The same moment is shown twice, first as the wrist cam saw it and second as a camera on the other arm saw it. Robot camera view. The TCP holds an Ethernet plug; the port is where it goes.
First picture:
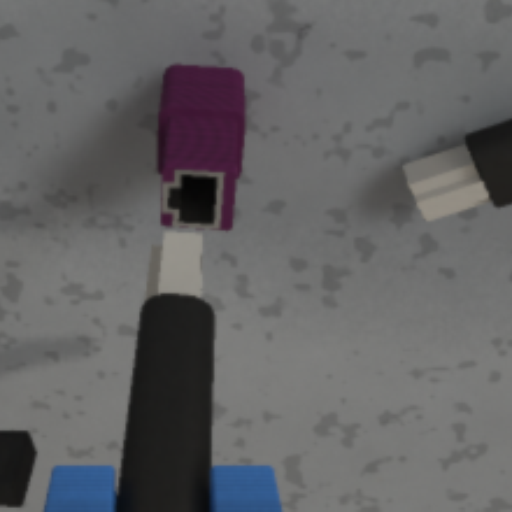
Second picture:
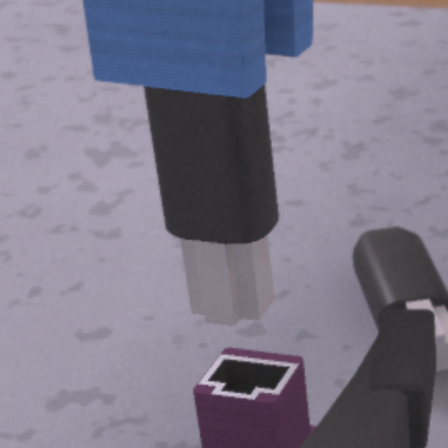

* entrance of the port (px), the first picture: (197, 199)
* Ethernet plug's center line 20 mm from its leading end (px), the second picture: (219, 196)
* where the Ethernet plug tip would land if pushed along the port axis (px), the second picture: (243, 380)
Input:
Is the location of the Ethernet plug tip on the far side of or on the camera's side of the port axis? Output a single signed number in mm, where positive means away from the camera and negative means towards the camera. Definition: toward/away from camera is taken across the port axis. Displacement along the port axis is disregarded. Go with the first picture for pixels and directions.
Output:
0
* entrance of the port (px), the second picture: (249, 374)
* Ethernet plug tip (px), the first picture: (183, 256)
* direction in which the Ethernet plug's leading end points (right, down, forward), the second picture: [0.00, 0.86, 0.51]
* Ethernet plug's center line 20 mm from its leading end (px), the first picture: (175, 357)
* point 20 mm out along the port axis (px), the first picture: (193, 283)
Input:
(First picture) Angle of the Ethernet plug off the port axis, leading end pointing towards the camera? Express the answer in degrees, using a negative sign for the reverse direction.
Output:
0
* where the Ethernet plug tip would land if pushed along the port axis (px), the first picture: (186, 198)
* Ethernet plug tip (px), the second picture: (233, 307)
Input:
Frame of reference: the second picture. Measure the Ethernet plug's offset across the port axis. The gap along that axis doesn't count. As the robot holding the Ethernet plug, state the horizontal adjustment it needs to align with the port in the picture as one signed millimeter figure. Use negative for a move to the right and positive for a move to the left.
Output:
-1 mm
